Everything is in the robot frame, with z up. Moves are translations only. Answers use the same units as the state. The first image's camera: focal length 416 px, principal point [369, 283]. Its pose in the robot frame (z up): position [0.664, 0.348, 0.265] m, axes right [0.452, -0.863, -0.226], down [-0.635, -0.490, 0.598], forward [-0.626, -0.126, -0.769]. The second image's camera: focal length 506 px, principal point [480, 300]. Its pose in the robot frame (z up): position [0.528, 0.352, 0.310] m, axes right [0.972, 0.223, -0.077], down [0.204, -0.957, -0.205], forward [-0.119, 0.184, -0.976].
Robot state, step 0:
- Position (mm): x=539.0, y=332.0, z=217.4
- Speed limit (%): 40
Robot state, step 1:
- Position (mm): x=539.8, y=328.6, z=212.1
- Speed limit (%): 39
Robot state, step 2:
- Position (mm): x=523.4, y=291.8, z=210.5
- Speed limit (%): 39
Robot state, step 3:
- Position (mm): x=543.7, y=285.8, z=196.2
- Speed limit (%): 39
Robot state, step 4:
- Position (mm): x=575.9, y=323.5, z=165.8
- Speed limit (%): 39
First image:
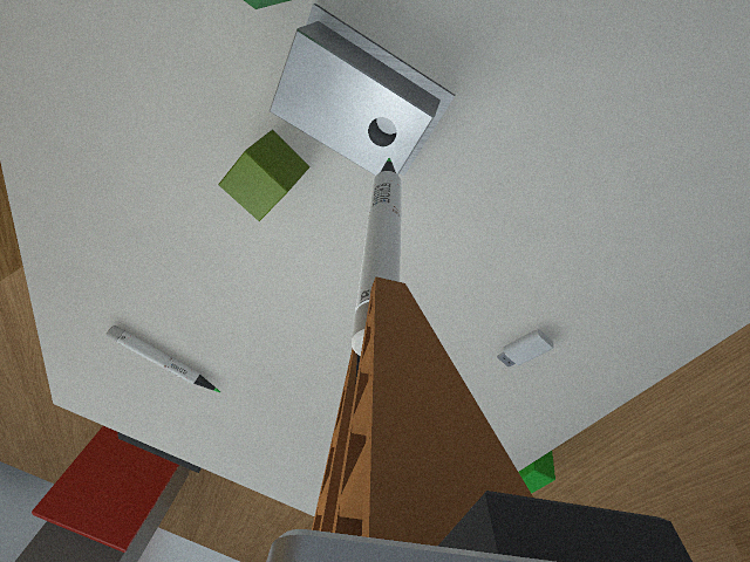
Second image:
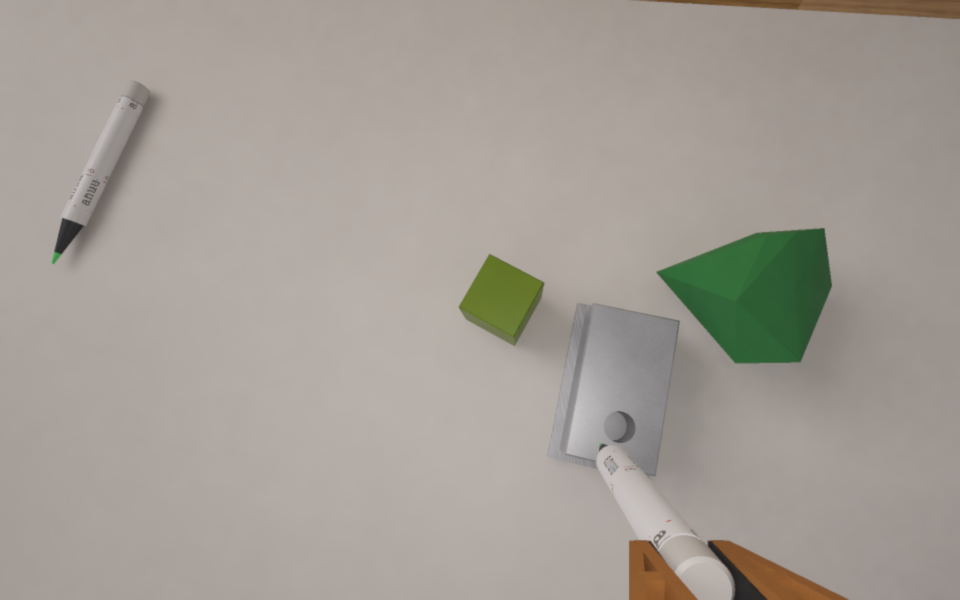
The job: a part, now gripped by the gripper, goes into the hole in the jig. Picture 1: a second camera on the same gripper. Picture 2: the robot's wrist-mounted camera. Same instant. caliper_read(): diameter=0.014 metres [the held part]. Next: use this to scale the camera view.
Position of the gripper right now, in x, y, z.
x=575.9, y=323.5, z=165.8

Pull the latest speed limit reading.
39%

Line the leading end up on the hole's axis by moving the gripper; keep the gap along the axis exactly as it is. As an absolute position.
x=584.3, y=333.8, z=165.8

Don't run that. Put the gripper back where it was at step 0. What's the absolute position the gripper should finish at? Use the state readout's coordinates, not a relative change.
x=539.0, y=332.0, z=217.4
